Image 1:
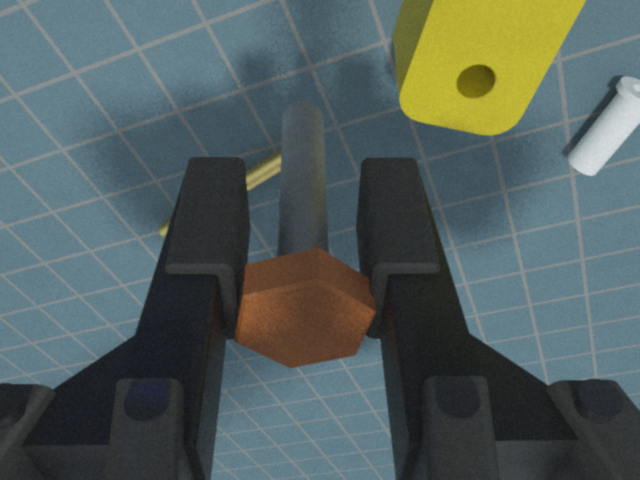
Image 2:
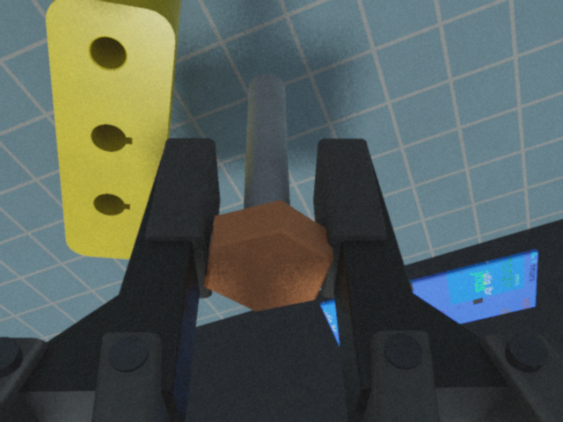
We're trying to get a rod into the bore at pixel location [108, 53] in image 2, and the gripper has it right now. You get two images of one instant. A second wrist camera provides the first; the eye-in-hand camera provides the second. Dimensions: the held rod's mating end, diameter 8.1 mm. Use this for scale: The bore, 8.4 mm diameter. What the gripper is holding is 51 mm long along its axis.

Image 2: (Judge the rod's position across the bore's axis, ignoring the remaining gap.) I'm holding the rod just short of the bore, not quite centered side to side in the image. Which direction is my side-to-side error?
Rightward.
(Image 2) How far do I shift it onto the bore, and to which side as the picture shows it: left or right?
36.2 mm to the left
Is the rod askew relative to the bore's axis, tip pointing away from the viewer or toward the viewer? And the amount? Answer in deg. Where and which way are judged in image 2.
Toward, 1°
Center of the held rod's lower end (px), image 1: (303, 118)
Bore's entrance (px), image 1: (476, 82)
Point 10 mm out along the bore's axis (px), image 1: (483, 108)
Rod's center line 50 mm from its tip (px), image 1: (303, 321)
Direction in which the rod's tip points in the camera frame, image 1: [-0.02, -0.71, 0.70]
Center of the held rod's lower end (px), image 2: (266, 89)
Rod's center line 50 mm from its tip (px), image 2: (267, 268)
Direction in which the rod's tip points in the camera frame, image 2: [-0.02, -0.71, 0.70]
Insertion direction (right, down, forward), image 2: [-0.08, -0.70, 0.71]
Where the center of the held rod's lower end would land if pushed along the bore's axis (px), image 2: (263, 53)
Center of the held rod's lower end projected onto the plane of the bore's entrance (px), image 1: (307, 74)
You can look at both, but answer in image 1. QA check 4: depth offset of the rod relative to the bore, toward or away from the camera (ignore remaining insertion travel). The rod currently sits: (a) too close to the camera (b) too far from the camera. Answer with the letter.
a
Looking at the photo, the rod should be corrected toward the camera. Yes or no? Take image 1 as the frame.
No
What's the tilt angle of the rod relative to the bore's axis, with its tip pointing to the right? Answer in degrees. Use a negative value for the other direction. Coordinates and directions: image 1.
-3
